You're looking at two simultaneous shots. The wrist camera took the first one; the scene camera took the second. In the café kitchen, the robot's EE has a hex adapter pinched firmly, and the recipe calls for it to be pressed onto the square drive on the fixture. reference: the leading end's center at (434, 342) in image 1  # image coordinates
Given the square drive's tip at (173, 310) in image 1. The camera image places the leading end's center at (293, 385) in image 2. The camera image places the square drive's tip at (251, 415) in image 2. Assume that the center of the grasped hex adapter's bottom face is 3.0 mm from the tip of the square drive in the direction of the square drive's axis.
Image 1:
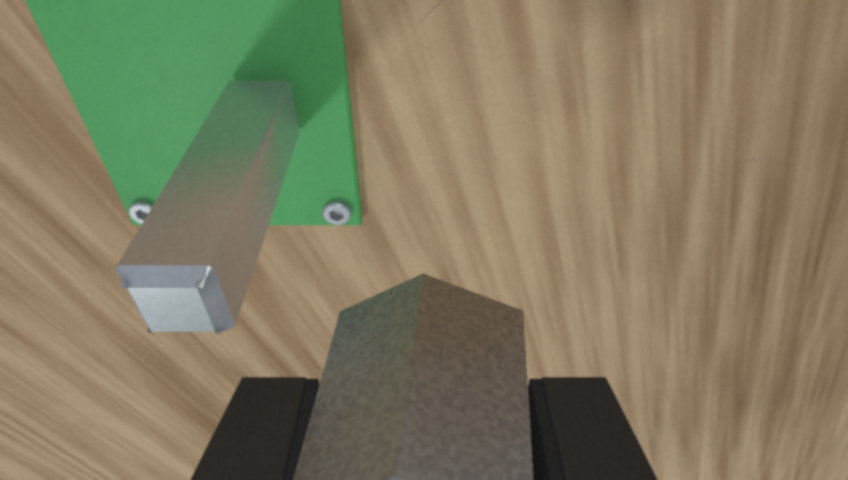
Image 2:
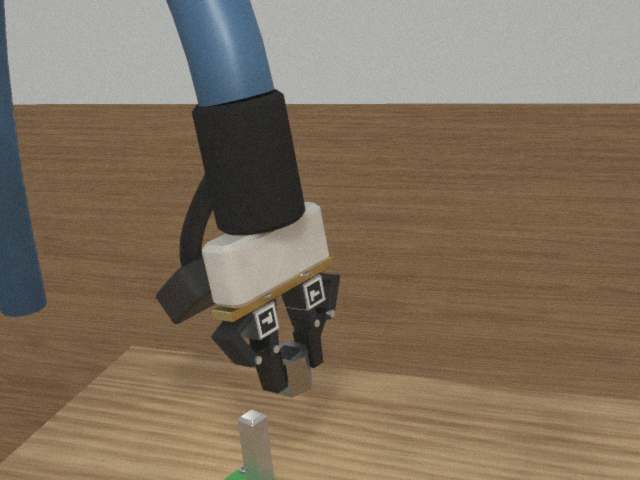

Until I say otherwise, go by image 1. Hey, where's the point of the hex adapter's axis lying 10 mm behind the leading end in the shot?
(428, 411)
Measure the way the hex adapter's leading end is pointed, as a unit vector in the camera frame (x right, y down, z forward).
[0.09, -0.66, 0.74]
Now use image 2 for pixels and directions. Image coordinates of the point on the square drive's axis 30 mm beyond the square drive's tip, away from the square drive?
(245, 369)
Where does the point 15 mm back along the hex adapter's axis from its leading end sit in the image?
(289, 364)
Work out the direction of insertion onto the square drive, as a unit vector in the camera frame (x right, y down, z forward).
[0.08, 0.93, 0.36]
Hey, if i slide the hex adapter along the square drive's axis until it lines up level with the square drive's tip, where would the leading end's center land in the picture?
(293, 389)
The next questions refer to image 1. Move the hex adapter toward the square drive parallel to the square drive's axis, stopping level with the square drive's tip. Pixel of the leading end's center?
(434, 324)
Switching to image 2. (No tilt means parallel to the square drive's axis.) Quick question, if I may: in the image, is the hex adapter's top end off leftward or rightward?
It is off 4° leftward.
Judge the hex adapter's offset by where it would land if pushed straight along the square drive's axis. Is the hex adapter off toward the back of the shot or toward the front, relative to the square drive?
Toward the back
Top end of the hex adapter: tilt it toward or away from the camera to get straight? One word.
away
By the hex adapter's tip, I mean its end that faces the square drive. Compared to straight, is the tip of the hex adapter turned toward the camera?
No
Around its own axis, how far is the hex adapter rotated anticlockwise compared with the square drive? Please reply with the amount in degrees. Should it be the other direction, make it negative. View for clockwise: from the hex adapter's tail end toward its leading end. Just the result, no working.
7
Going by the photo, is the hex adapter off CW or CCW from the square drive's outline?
It's off 7° CCW.
